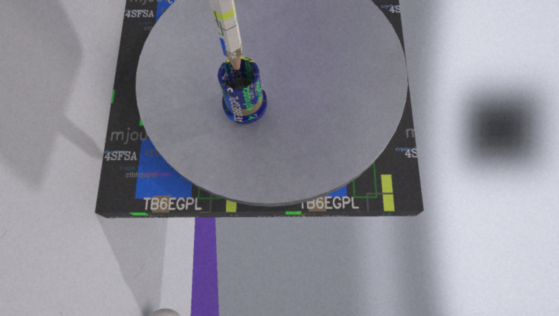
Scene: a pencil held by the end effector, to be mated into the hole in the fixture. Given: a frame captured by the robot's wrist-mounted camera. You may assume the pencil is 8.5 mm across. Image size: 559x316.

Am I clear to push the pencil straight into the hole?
Yes. It's lined up and straight, so slide it straight in.

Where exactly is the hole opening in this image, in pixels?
[238, 73]

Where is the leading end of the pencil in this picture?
[237, 72]

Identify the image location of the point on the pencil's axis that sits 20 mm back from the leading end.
[232, 46]

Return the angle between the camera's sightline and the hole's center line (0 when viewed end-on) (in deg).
32

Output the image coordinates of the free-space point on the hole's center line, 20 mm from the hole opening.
[232, 48]

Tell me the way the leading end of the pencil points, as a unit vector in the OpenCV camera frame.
[0.02, 0.33, 0.94]

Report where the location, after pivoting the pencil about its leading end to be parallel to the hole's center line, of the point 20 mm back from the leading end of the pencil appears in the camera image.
[232, 46]

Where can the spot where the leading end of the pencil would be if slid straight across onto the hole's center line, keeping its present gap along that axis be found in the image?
[237, 71]
